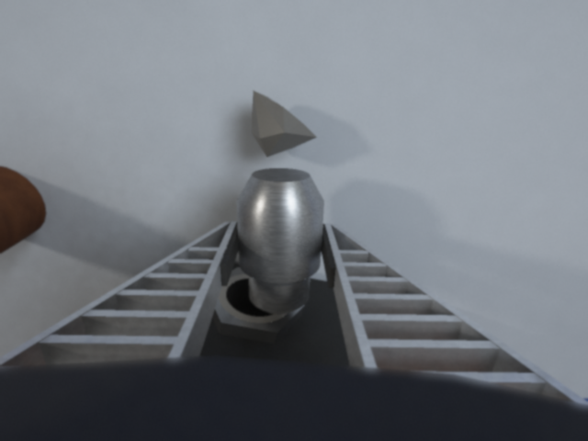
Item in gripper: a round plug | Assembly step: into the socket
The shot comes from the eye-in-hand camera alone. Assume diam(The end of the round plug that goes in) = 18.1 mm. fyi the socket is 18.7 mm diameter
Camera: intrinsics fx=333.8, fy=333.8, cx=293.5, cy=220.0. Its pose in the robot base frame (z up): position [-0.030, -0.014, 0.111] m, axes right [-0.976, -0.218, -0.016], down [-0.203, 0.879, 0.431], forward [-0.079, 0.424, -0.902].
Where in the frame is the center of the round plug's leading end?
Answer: (279, 301)
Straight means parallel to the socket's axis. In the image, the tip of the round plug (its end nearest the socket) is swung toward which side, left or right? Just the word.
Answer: right
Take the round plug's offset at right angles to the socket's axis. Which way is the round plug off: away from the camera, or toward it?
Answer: toward
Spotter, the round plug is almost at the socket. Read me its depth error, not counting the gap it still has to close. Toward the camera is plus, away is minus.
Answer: +3 mm
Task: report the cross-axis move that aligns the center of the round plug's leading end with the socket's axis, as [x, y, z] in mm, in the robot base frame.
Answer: [7.4, 0.0, -3.5]
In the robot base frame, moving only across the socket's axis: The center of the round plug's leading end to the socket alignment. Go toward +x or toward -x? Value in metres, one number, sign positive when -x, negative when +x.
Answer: -0.007
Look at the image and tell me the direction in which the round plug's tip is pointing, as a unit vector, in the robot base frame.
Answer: [-0.19, 0.98, 0.07]
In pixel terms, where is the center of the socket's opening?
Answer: (255, 296)
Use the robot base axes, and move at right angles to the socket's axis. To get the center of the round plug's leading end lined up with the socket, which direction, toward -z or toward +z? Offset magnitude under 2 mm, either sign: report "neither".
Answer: -z
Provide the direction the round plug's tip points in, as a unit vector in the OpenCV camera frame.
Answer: [-0.03, 0.93, 0.37]
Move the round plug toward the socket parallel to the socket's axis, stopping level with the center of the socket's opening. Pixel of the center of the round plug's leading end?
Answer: (277, 307)
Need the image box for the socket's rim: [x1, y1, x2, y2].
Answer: [225, 278, 284, 316]
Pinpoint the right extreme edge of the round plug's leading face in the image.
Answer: (299, 302)
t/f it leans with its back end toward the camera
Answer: false
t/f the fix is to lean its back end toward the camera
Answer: true
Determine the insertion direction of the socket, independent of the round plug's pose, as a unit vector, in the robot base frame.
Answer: [0.00, 1.00, 0.00]
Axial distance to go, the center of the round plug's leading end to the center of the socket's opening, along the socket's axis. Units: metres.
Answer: 0.003 m
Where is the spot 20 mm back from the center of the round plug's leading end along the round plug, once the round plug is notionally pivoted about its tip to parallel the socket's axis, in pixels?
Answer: (293, 246)
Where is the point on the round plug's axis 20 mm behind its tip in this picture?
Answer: (280, 242)
